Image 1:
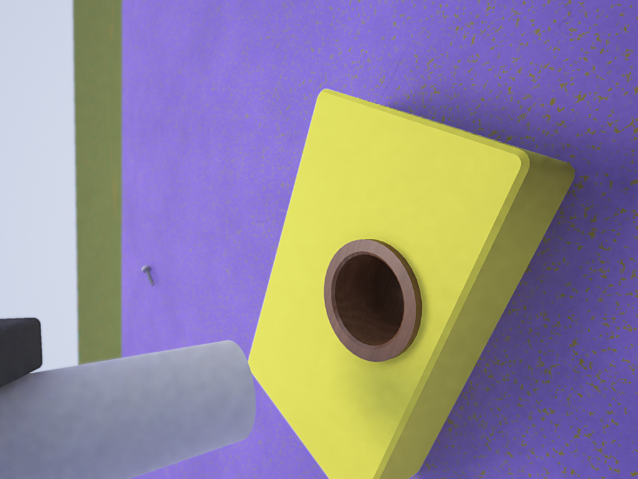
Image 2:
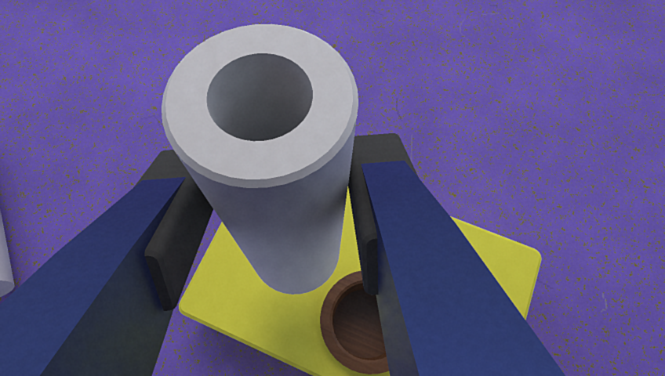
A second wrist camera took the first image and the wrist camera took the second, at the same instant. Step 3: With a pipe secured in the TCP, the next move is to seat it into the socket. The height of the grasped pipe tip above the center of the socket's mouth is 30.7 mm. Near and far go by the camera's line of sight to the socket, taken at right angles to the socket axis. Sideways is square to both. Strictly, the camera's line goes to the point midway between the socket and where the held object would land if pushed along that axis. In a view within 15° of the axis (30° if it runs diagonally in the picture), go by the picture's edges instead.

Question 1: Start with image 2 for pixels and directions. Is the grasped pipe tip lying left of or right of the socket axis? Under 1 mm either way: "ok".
Left
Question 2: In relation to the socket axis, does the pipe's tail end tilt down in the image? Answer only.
No
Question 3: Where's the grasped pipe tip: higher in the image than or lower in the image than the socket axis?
Higher
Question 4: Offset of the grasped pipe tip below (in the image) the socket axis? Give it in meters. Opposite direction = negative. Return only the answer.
-0.0176
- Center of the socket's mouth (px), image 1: (364, 300)
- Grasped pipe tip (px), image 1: (232, 389)
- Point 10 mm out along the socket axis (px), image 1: (338, 305)
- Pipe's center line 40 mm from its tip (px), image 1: (44, 435)
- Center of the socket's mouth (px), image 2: (369, 320)
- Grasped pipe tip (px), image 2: (295, 249)
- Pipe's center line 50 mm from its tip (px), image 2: (278, 174)
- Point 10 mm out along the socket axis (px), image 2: (371, 318)
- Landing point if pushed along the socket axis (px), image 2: (304, 267)
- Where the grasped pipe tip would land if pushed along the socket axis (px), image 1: (320, 360)
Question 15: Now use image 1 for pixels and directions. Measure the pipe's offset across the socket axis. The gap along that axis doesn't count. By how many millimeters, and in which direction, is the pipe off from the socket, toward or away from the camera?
25.1 mm away from the camera
